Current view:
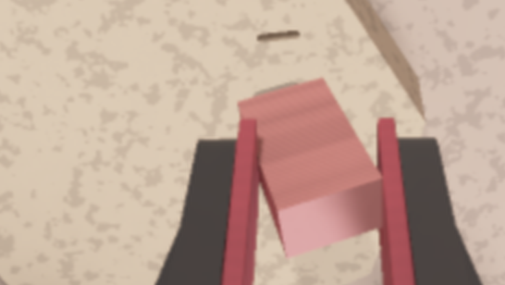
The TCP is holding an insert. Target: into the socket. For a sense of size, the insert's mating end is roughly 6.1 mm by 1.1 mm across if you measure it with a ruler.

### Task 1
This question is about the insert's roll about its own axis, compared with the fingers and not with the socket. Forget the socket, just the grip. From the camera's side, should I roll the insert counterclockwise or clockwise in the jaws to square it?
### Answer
clockwise
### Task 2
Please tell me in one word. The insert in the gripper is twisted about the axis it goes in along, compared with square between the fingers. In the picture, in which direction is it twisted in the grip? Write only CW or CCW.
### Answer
CCW
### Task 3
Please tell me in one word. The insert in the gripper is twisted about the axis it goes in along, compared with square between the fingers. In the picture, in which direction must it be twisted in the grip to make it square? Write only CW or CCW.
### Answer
CW
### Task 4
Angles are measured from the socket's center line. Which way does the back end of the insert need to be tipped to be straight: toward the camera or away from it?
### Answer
The back end needs to be tipped away from the camera.
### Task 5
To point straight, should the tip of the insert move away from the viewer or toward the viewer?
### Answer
toward
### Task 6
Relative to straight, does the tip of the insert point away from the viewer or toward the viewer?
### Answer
away
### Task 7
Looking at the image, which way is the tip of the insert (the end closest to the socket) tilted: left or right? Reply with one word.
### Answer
left
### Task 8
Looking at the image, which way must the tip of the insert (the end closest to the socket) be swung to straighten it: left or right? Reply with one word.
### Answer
right
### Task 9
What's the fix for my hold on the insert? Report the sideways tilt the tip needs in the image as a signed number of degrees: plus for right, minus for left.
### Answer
14°
